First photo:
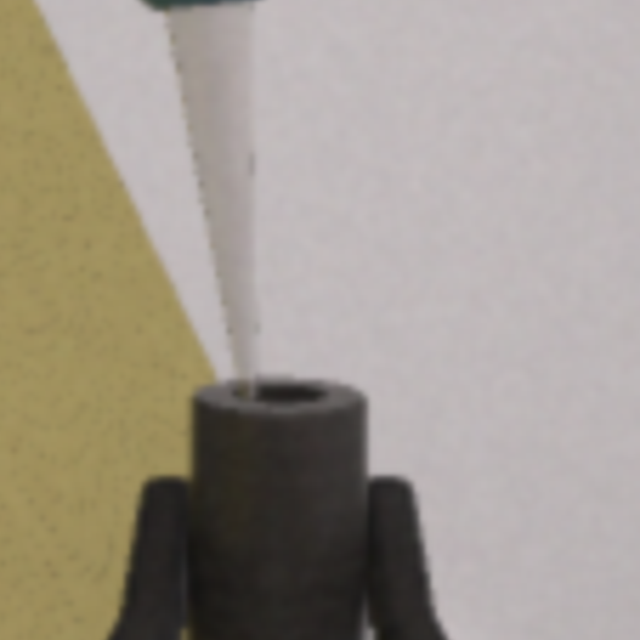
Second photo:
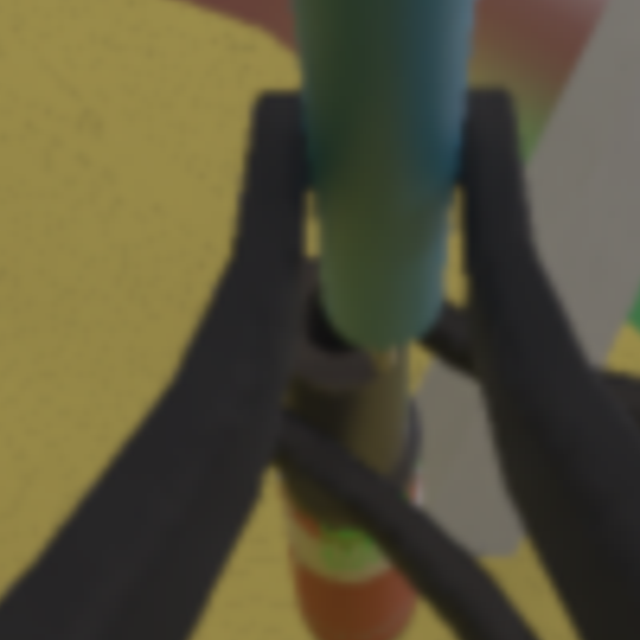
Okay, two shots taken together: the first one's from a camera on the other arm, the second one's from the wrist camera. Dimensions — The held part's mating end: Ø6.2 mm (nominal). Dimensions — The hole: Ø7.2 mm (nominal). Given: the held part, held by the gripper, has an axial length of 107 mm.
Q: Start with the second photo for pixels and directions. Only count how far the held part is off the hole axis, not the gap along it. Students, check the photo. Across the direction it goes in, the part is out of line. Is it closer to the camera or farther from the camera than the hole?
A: Closer
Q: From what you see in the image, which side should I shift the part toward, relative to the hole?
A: The left
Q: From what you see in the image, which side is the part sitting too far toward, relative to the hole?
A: The right
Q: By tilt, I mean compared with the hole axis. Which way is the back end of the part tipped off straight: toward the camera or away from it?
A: The back end is tipped toward the camera.
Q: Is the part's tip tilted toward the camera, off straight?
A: No.
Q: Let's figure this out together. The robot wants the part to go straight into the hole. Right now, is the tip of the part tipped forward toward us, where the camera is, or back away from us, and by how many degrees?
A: Back away from us, 8 degrees.
